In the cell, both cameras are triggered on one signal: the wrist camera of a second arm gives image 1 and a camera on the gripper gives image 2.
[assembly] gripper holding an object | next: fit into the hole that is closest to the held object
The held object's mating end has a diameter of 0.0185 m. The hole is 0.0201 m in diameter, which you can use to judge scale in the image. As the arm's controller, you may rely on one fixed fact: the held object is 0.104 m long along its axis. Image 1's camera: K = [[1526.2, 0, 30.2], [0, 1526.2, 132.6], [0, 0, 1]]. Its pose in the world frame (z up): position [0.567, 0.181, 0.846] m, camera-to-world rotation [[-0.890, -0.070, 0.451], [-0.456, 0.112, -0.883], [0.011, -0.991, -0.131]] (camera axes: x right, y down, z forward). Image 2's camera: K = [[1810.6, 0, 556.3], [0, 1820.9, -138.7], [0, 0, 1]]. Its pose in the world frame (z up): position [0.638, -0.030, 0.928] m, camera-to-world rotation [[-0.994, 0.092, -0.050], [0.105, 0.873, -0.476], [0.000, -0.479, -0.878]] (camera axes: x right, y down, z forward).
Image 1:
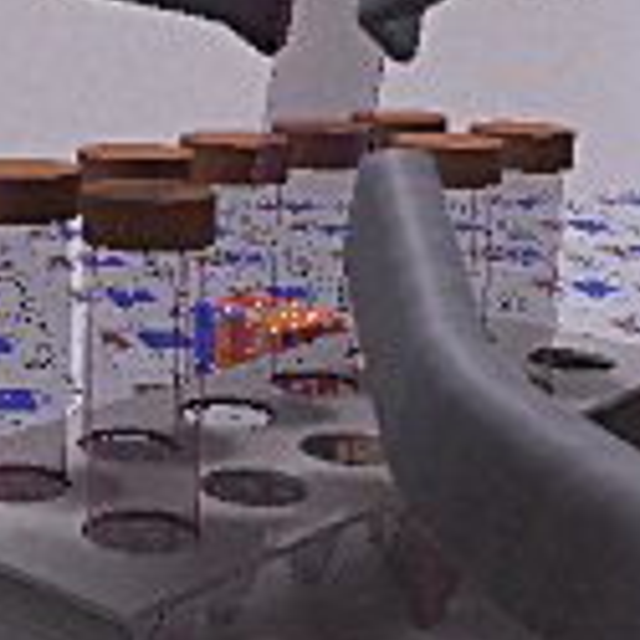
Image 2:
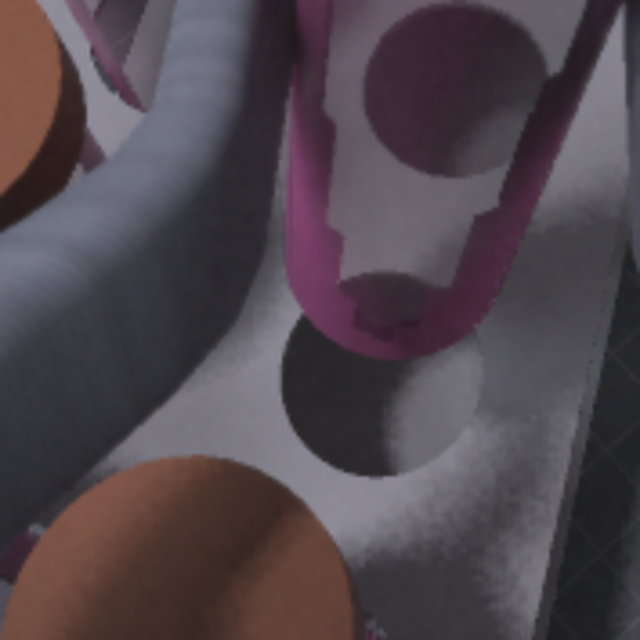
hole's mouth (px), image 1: (254, 486)
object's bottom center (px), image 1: (271, 380)
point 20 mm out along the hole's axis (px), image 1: (258, 379)
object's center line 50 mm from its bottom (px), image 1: (319, 109)
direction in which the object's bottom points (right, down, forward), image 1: [-0.14, 0.97, 0.20]
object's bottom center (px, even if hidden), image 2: (384, 301)
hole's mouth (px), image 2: (381, 371)
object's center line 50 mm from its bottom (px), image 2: (431, 93)
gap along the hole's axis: 19.6 mm
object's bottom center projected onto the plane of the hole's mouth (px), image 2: (401, 354)
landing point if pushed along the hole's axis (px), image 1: (267, 485)
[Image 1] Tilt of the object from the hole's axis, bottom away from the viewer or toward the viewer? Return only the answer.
away
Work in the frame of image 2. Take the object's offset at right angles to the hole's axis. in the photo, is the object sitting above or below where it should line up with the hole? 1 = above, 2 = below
1
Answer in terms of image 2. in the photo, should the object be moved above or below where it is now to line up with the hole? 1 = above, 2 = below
2
